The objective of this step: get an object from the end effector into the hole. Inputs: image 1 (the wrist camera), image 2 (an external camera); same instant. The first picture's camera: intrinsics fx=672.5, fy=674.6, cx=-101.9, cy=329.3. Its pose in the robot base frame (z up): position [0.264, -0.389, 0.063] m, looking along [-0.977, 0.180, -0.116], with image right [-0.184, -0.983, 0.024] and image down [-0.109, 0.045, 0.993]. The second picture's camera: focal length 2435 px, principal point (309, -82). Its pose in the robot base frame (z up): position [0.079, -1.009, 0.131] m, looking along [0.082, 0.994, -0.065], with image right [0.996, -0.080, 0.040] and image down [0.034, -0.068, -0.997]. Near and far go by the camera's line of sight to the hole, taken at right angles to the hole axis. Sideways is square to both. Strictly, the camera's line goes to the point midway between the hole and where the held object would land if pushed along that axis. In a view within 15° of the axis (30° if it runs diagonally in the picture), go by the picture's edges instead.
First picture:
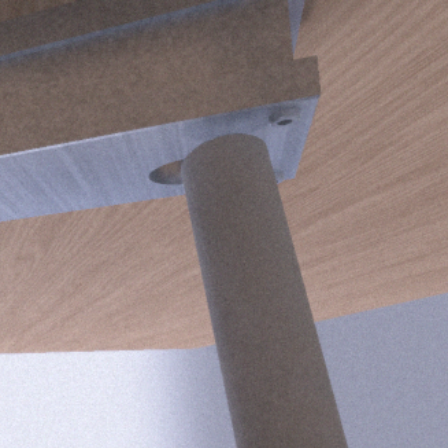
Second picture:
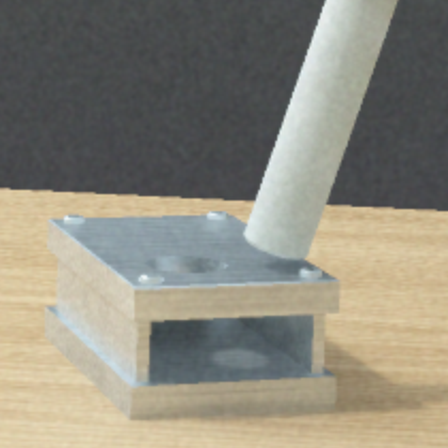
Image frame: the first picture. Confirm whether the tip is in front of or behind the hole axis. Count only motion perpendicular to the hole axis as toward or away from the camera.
in front
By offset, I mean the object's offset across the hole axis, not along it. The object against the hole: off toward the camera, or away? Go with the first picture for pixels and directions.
toward the camera
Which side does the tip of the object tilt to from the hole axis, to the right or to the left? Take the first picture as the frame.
left
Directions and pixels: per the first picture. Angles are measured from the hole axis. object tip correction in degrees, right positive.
6
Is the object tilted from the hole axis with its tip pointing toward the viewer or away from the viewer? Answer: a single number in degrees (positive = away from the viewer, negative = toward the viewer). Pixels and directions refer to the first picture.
16
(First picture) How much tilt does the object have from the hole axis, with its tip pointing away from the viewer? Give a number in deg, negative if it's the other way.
16
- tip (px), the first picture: (221, 156)
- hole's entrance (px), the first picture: (192, 171)
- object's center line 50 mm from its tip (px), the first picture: (276, 390)
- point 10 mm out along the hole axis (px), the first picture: (195, 212)
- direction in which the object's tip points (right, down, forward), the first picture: [0.00, -0.92, 0.40]
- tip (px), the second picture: (274, 248)
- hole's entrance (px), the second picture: (186, 264)
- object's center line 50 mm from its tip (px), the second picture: (342, 54)
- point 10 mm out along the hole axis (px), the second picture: (187, 223)
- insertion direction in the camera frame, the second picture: [-0.04, 1.00, 0.06]
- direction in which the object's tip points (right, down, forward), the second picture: [-0.33, 0.94, 0.07]
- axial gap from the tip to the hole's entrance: 4.4 mm
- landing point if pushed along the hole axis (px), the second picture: (273, 266)
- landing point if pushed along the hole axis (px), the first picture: (220, 135)
